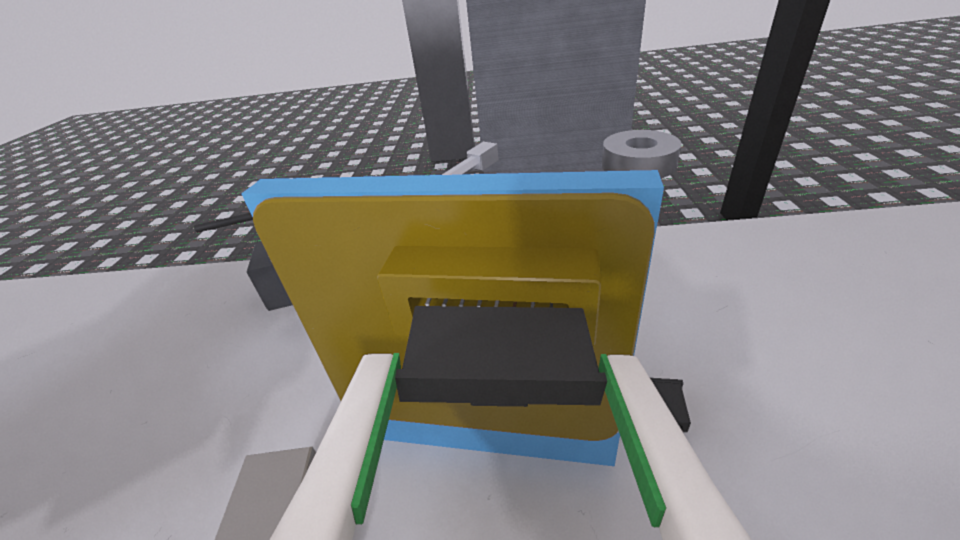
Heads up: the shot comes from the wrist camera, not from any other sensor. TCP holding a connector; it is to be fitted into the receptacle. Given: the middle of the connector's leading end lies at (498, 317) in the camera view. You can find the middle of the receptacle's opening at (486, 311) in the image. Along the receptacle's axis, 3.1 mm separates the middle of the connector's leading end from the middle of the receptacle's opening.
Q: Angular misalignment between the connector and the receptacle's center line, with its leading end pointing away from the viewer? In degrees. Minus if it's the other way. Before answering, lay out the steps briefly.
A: If it were straight, the connector would be seen about 45° from end-on
It's seen about 44° from end-on
Its back end leans 45 - 44 = 1° toward the viewer, so its leading end points away from the viewer
So: 1
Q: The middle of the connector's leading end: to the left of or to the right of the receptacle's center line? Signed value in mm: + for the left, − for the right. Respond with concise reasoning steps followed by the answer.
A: Leading end at (498, 317), receptacle at (486, 311)
Gap along the axis ≈ 3.1 mm
Pushed straight in, it lands at (500, 307)
Its miss has a component of 13.0 px to the right
Scale that way ≈ 4.38 px/mm
Offset = 13.0 / 4.38 = 3.0 mm
So: -3.0
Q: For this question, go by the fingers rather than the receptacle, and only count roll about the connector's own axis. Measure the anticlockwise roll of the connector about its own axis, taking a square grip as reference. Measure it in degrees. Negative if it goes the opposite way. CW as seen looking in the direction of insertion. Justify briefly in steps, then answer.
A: Across its leading end, its midline runs from (416, 316) to (581, 318)
Square in the fingers, that would run from (416, 316) to (581, 318)
So it's rolled about 0°
So: 0
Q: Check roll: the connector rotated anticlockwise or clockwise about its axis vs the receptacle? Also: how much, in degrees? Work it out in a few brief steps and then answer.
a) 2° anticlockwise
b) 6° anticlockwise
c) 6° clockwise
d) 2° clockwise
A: Across its leading end, its midline runs from (416, 316) to (581, 318)
Matched to the receptacle, that would run from (417, 322) to (582, 312)
So it's rolled about 6° clockwise
So: c
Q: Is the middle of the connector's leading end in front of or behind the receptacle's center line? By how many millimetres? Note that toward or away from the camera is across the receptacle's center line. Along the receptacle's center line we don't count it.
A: 2.2 mm in front
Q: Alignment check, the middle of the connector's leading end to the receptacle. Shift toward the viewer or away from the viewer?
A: away
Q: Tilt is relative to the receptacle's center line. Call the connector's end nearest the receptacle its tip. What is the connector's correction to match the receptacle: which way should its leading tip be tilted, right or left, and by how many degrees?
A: Right, 9 degrees
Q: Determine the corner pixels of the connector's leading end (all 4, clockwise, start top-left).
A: (414, 304), (583, 307), (579, 329), (417, 326)
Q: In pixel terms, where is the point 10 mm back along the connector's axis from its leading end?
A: (499, 351)
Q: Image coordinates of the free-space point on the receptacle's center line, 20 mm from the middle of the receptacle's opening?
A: (469, 381)
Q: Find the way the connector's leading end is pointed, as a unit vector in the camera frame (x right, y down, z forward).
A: [0.02, -0.62, 0.79]
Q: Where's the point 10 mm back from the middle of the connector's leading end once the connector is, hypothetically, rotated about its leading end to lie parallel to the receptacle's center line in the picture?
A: (491, 351)
